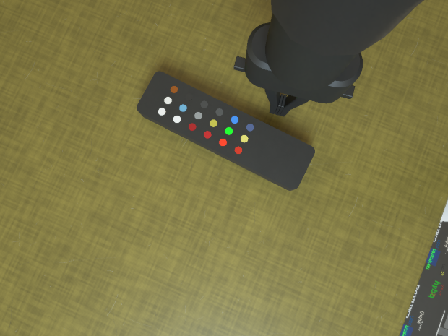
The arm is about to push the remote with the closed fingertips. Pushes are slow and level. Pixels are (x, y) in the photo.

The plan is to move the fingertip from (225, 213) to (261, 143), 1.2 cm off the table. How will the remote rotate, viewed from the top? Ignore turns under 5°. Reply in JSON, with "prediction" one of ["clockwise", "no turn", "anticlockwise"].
{"prediction": "anticlockwise"}
